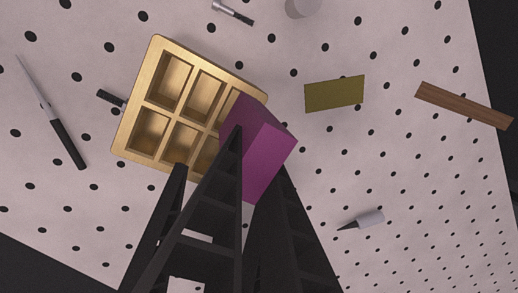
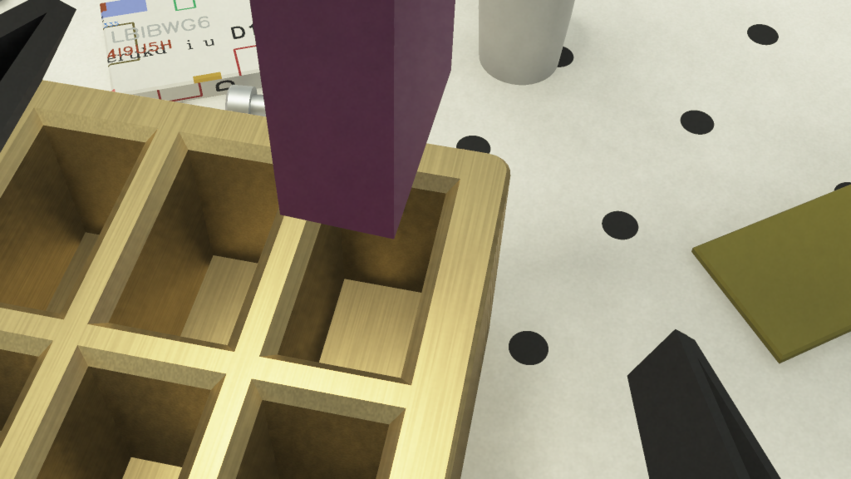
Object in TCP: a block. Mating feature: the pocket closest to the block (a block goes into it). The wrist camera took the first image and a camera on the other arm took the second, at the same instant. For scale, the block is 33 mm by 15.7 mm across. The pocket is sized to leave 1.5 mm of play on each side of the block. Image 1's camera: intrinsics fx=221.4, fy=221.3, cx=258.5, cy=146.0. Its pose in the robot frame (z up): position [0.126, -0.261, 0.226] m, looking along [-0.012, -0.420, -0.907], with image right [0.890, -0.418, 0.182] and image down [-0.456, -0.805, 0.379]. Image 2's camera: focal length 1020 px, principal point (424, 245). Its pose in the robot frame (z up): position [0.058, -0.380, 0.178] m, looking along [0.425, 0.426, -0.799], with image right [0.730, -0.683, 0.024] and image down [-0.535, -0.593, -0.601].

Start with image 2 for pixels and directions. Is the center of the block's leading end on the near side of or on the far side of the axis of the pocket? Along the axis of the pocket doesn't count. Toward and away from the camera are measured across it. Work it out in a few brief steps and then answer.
Image 2: tip at (370, 138), pocket at (366, 261)
Image 1: tip at (239, 116), pocket at (233, 114)
Let g be the gap along the axis, d the offset away from image 2's camera, and s the offset to the right in image 2
s ≈ 1.2 mm
In image 2 it looks 17.4 mm out along the axis: 0.59 g + 0.81 d - 0.01 s = 17.4
In image 1 it looks 2.2 mm out along the axis: 0.26 g - 0.84 d + 0.47 s = 2.2
Solving: g = 22.6 mm, d = 5.0 mm
Answer: Far side
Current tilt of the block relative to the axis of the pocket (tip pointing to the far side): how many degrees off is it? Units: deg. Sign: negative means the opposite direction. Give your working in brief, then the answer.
Tip at (370, 138)
20 mm back along its center line: (367, 29)
If it were straight, that would be at (367, 29)
The difference has a component of 0.0 px to the near side
At about 5.33 px/mm, that's 0.0 / 5.33 = 0.0 mm
Its back end leans asin(0.0 / 20) = 0° that way
Answer: 0
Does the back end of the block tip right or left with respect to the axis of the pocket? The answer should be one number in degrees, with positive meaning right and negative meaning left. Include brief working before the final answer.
Tip at (370, 138)
20 mm back along its center line: (367, 29)
If it were straight, that would be at (367, 29)
The difference has a component of 0.0 px right
At about 7.94 px/mm, that's 0.0 / 7.94 = 0.0 mm
Its back end leans asin(0.0 / 20) = 0° that way
Answer: 0
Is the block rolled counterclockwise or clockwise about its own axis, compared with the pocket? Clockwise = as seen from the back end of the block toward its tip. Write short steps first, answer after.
Across its tip, its midline runs from (317, 127) to (424, 149)
Matched to the pocket, that would run from (317, 129) to (425, 147)
So it's rolled about 3° clockwise
Answer: Clockwise
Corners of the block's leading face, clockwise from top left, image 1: (241, 90), (260, 101), (237, 140), (218, 130)
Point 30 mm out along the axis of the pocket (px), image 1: (237, 125)
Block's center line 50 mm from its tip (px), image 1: (249, 141)
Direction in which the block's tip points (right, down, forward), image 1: [-0.18, -0.38, 0.91]
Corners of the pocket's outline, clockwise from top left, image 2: (336, 167), (446, 185), (400, 371), (276, 347)
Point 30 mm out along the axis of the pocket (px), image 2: (361, 128)
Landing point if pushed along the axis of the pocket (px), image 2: (373, 236)
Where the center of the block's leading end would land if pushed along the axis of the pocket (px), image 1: (236, 109)
